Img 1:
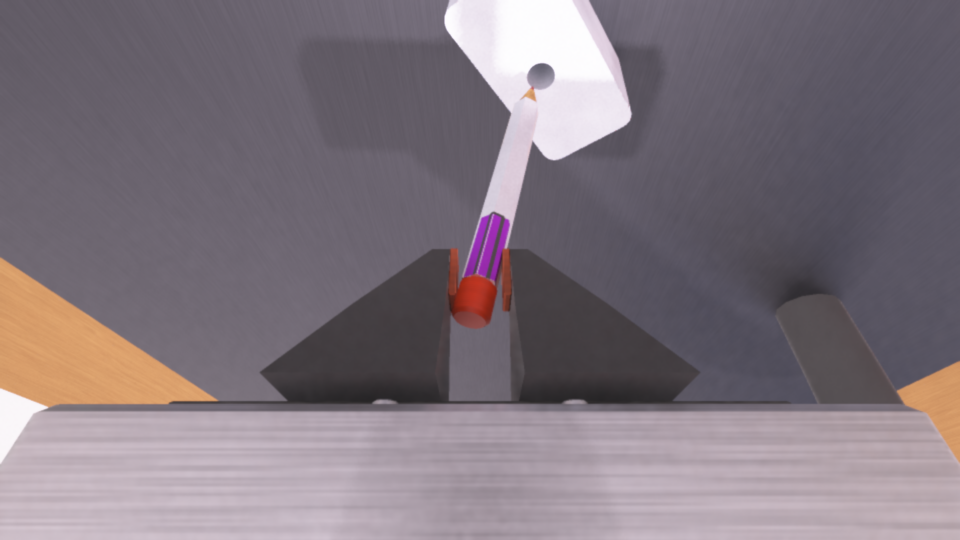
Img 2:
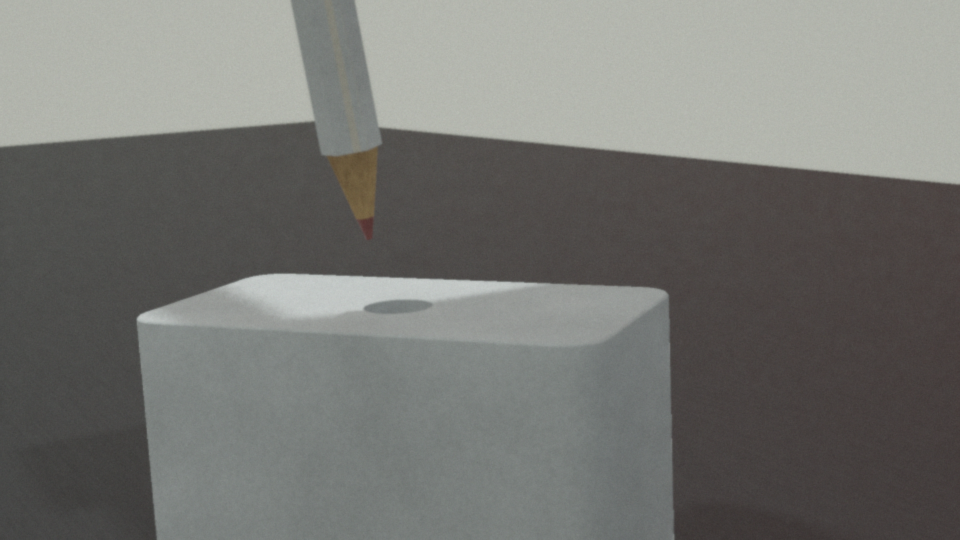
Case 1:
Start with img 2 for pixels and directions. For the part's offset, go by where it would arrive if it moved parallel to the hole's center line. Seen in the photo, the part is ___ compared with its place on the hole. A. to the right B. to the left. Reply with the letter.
B

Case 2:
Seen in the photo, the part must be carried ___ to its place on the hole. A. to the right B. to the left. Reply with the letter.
A

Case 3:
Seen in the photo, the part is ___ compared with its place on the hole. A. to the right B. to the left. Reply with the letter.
B

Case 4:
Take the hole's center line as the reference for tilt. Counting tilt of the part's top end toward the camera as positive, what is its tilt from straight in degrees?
3.5°

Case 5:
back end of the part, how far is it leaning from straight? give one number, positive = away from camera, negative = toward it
-3.5°

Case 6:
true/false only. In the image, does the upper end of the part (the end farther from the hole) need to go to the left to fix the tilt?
false
